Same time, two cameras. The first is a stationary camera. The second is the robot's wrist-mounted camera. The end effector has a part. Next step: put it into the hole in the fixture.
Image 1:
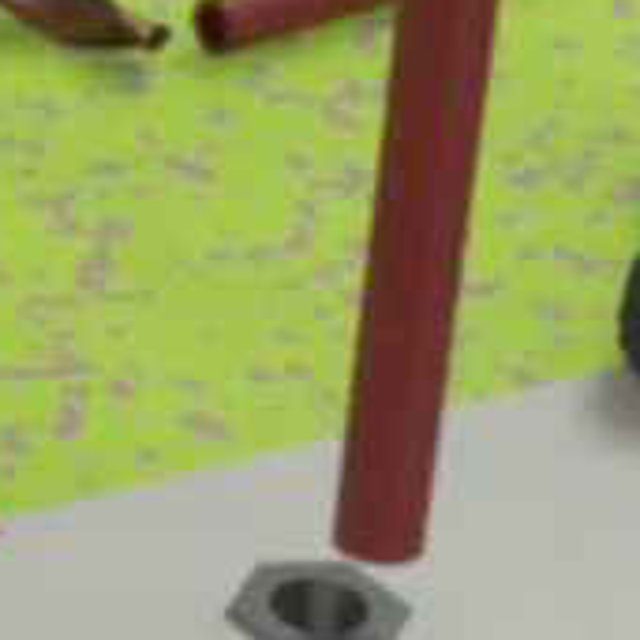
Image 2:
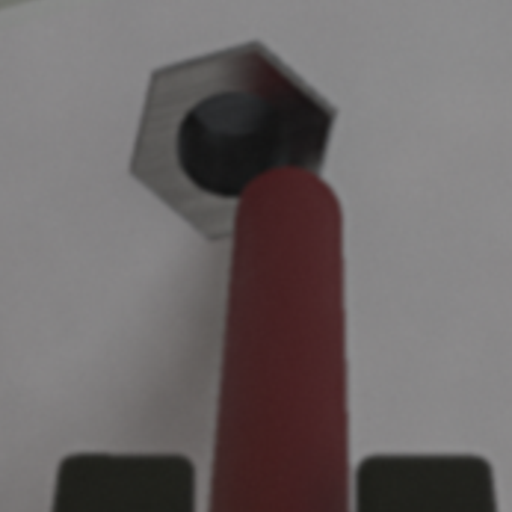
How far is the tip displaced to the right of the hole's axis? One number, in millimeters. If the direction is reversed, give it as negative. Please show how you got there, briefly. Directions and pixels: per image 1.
Tip at [377, 543], hole at [319, 605]
Gap along the axis ≈ 9.8 mm
Pushed straight in, it lands at [365, 628]
Its miss has a component of 49.2 px to the right
Scale that way ≈ 10.13 px/mm
Offset = 49.2 / 10.13 = 4.9 mm
Final answer: 4.9
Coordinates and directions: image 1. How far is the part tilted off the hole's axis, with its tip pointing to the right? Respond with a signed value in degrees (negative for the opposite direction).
0
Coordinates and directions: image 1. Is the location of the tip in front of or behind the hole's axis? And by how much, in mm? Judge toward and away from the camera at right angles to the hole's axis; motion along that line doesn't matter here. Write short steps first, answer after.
Image 1: tip at [377, 543], hole at [319, 605]
Image 2: tip at [288, 219], hole at [233, 145]
Let g be the gap along the axis, d the offset away from image 1's camera, and s the offset to the right in image 1
s ≈ 4.9 mm
In image 1 it looks 6.7 mm out along the axis: 0.84 g + 0.55 d = 6.7
In image 2 it looks 6.1 mm out along the axis: 0.38 g - 0.92 d - 0.07 s = 6.1
Solving: g = 9.9 mm, d = -2.9 mm
Final answer: 2.9 mm in front
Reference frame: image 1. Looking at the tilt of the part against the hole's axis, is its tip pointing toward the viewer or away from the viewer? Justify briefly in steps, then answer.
Tip at [377, 543]
50 mm back along its center line: [443, 43]
If it were straight, that would be at [445, 63]
The difference has a component of 21.6 px away from the viewer
At about 4.88 px/mm, that's 21.6 / 4.88 = 4.4 mm
Its back end leans asin(4.4 / 50) = 5° that way, so its tip points toward the viewer
Final answer: toward
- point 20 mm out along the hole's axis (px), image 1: [342, 430]
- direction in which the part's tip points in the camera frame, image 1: [-0.10, 0.83, 0.55]
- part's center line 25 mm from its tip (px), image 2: [285, 327]
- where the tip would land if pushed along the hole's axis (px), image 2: [288, 173]
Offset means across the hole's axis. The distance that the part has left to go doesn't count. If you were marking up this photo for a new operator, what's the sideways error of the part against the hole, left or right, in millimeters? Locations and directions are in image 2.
Right, 5.0 mm
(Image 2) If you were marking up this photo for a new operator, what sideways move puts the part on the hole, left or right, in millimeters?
Left, 5.0 mm
